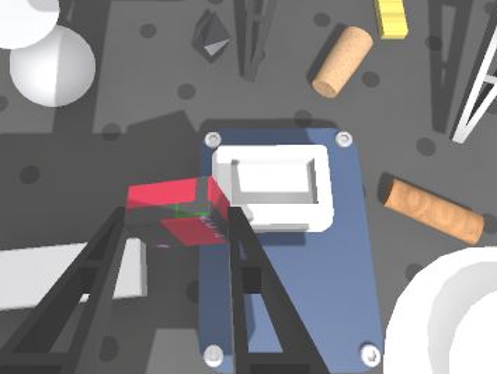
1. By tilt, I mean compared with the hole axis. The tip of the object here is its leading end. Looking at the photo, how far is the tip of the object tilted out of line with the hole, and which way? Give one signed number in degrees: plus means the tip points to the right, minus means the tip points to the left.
18°

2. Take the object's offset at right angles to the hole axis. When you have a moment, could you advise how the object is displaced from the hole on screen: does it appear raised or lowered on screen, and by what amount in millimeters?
Lowered, 18 mm

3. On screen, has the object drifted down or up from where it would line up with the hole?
Down

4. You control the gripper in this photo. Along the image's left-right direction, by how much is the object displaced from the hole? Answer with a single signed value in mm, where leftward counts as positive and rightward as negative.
+29 mm

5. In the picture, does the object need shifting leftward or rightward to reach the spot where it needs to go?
It needs shifting rightward.

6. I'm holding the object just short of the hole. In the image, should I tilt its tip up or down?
Up

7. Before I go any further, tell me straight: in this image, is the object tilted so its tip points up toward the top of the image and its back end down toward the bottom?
No

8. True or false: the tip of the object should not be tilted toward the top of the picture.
False
